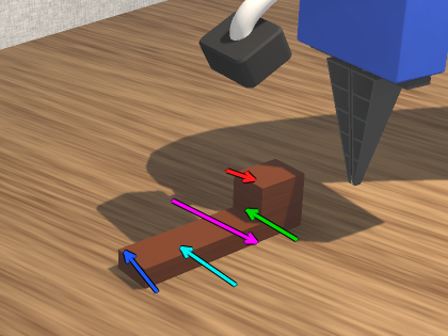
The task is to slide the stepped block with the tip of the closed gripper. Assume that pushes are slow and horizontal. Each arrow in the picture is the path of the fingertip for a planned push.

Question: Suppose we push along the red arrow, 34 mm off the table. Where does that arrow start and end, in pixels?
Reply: From [227, 170] to [253, 179]

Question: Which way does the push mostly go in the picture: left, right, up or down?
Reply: right

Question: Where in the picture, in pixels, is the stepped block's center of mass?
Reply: [234, 219]

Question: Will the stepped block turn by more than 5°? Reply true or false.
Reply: true
